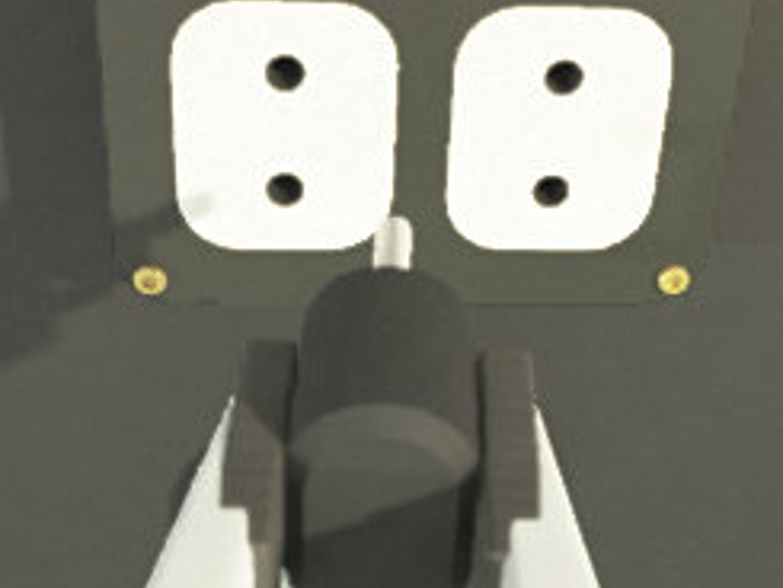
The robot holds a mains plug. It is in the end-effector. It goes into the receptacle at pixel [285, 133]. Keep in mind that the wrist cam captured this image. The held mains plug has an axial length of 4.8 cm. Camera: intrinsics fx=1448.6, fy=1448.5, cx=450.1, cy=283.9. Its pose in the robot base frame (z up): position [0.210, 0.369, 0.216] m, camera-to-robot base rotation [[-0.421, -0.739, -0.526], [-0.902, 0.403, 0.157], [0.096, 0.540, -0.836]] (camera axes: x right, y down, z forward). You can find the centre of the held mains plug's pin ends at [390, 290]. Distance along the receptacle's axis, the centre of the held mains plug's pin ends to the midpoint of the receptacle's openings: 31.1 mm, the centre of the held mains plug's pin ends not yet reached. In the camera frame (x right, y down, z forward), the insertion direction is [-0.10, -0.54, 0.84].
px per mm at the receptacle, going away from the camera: 6.1
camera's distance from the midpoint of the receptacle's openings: 21.5 cm
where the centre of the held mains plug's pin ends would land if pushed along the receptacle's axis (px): [377, 178]
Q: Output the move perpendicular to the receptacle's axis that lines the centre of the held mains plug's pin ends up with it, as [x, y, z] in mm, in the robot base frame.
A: [13.1, 8.6, 0.0]
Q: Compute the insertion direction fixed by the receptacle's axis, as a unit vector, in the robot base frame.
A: [0.00, 0.00, -1.00]
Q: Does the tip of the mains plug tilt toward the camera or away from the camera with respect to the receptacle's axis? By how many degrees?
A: 0 degrees
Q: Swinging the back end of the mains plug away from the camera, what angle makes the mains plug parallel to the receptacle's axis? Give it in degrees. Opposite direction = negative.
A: 0
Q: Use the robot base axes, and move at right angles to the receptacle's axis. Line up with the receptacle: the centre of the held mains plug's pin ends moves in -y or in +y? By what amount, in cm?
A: +y, 0.86 cm
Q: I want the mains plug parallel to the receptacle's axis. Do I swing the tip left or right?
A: left
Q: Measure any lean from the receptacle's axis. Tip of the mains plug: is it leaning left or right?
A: Right.
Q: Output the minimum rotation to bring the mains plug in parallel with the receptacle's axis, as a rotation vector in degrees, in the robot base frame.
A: [4, -2, 0]
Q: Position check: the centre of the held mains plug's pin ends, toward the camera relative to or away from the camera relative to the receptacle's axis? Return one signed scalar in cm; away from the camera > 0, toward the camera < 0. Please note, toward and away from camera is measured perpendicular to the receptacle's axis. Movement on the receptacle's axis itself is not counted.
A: 0.83
